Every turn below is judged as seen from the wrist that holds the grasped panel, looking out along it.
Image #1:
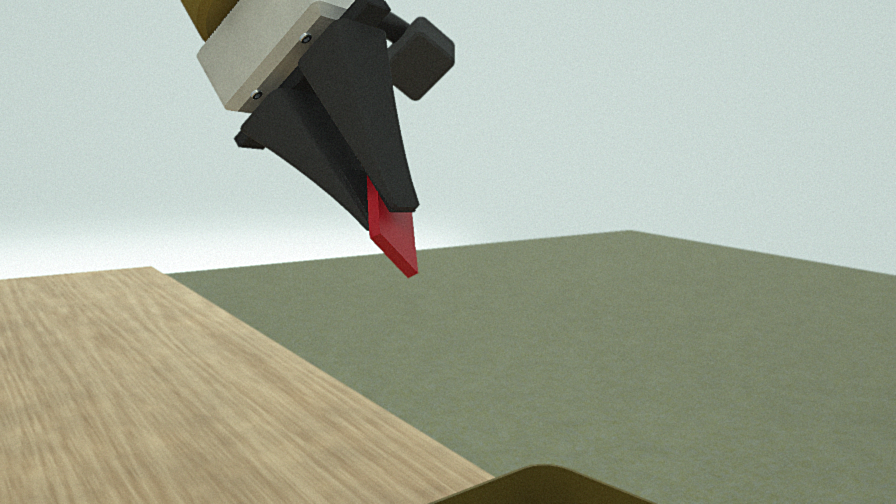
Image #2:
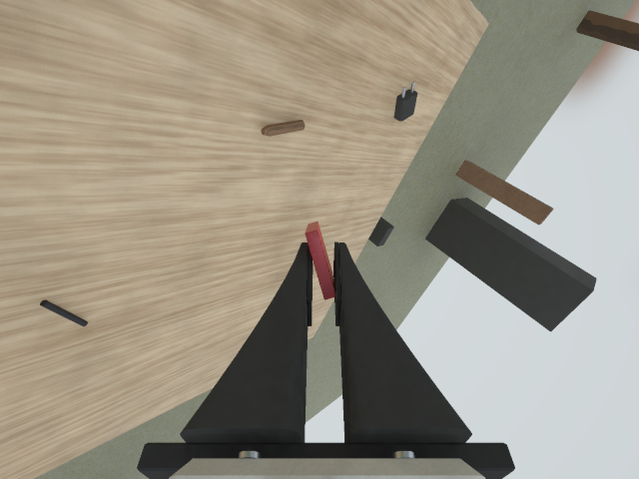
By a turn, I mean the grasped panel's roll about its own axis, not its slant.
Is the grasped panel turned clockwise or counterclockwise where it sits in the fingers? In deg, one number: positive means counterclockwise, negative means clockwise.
16
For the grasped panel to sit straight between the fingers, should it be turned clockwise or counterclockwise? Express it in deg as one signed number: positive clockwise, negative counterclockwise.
16
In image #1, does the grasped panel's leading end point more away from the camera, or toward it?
toward
